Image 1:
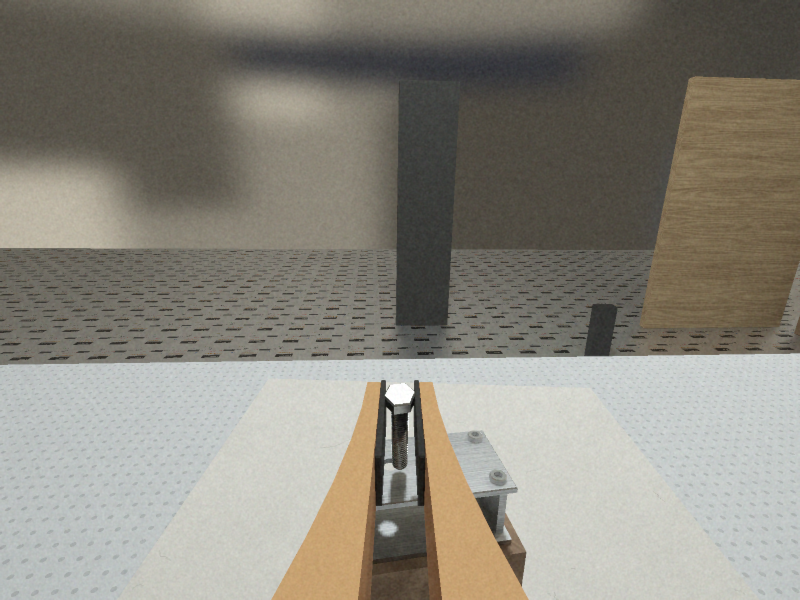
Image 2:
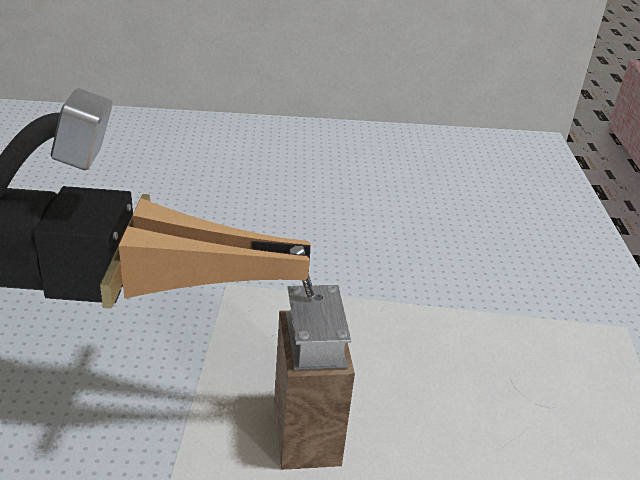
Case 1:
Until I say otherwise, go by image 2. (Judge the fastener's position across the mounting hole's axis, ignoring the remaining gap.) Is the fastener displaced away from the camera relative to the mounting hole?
No
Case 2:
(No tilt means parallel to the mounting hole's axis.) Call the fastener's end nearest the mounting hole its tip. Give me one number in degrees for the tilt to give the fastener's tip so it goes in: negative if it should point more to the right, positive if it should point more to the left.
+18°
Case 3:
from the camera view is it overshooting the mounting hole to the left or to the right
to the left
